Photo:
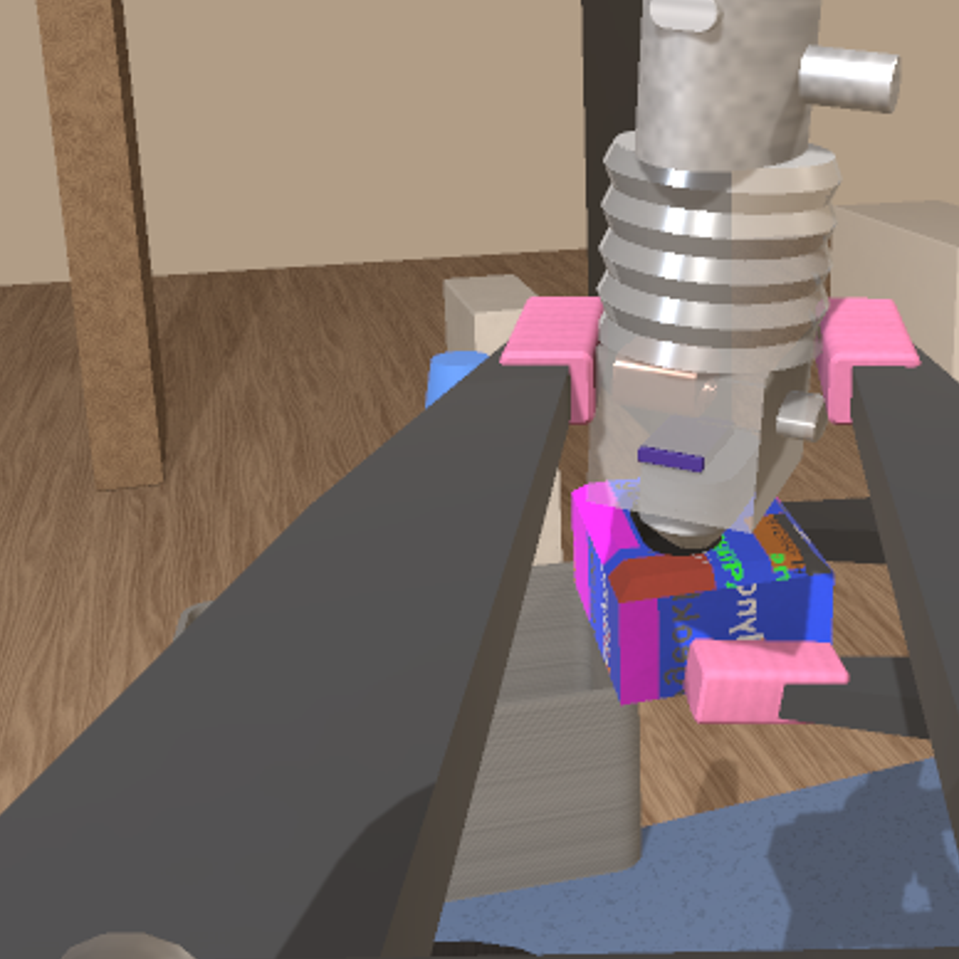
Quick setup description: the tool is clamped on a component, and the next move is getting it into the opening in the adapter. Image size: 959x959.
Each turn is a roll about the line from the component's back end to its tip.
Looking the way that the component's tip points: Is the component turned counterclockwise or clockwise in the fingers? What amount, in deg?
Clockwise, 17°
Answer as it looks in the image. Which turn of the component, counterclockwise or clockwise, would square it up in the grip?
Counterclockwise
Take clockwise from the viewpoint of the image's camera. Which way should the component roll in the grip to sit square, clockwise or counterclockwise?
Counterclockwise
